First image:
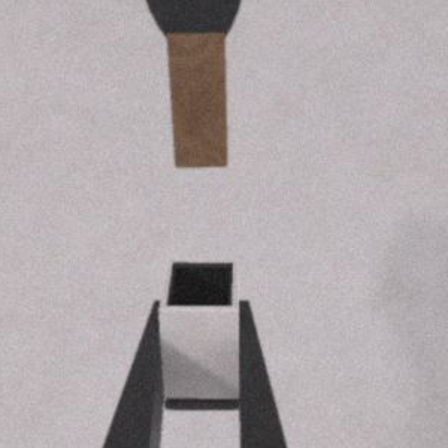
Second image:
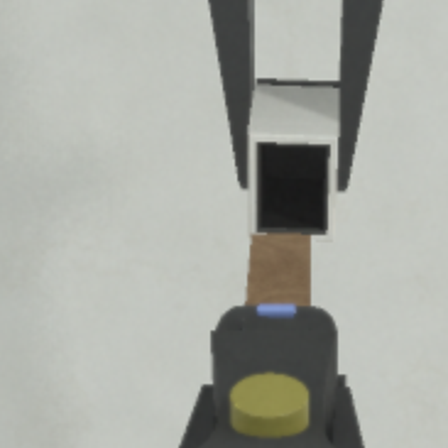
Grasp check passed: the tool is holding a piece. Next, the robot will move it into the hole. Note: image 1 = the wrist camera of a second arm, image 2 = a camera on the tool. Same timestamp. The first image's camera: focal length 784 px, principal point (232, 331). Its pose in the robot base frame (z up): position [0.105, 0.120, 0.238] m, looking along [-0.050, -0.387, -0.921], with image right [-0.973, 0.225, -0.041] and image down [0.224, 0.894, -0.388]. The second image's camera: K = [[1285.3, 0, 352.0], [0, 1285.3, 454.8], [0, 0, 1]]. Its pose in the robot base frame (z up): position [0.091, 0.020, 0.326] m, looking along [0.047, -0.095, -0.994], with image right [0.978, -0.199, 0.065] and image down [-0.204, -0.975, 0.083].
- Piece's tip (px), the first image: (202, 152)
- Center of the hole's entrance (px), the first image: (201, 283)
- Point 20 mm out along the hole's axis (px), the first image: (198, 193)
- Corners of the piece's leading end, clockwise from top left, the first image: (179, 139), (226, 138), (226, 167), (176, 168)
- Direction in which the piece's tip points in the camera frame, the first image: [0.02, 0.81, 0.58]
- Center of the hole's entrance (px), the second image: (292, 189)
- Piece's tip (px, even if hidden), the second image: (281, 272)
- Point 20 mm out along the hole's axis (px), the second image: (288, 244)
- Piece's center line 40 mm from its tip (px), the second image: (275, 410)
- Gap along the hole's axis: 27.9 mm
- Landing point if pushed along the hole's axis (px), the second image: (287, 193)
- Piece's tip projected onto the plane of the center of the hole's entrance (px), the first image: (205, 281)
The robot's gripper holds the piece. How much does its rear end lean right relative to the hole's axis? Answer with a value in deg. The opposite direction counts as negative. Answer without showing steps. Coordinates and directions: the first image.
-1
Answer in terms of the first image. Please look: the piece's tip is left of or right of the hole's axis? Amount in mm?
Right, 0.9 mm
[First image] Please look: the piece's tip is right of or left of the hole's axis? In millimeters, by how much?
Right, 0.9 mm
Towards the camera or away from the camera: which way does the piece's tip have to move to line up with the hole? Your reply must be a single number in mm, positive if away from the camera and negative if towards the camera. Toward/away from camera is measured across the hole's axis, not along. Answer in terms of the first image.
-0.8
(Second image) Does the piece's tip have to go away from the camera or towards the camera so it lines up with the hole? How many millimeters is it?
Towards, 0.9 mm
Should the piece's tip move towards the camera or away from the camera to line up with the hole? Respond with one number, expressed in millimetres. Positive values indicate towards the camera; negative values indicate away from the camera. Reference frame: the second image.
0.9
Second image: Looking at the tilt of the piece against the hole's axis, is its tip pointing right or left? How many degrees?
Left, 1°
